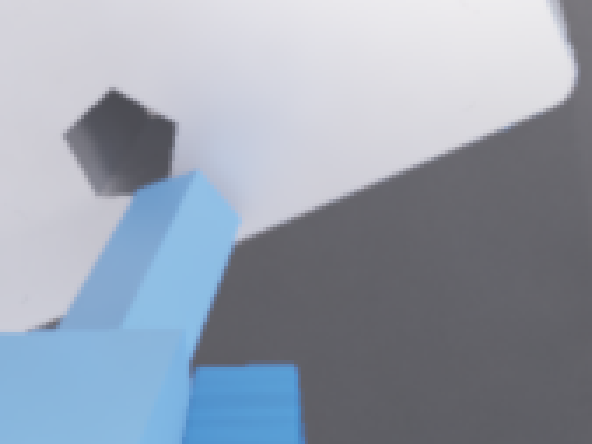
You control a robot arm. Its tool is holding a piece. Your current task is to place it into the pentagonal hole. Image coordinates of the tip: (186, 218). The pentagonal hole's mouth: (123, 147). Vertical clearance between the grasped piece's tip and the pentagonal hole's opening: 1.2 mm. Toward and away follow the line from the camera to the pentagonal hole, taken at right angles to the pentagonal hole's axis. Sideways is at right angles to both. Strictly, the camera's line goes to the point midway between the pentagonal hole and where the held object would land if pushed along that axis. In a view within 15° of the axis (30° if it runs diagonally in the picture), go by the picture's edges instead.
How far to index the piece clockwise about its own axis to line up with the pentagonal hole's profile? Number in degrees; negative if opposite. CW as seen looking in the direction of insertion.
-22
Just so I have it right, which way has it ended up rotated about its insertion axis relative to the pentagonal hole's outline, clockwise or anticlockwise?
Clockwise
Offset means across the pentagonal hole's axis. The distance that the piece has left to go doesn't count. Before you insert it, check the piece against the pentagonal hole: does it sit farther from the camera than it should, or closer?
Farther
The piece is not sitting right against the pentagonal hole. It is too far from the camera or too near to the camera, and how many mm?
Too far from the camera, by 3.4 mm.
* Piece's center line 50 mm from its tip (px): (98, 406)
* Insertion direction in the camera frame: [0.01, -0.43, 0.90]
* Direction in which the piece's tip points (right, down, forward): [0.01, -0.43, 0.90]
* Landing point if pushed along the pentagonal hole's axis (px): (188, 215)
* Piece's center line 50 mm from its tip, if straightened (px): (98, 406)
